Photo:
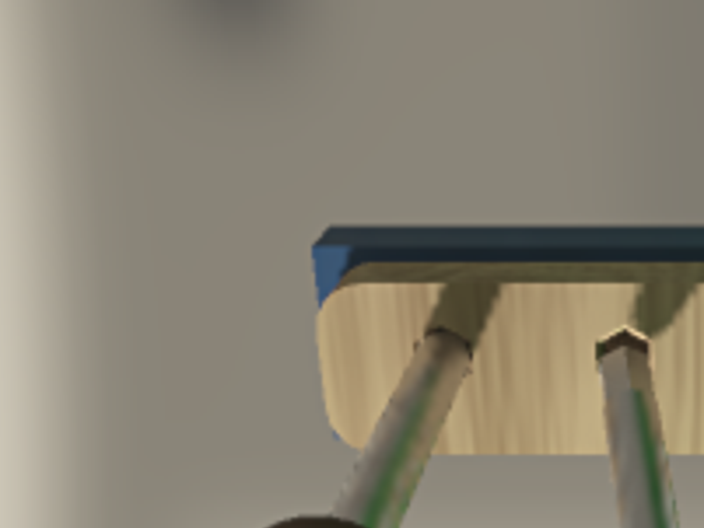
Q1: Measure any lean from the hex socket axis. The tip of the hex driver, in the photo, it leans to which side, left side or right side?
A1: left
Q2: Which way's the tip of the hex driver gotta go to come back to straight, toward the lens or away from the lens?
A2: Away
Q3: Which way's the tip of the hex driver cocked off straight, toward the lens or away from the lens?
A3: Toward
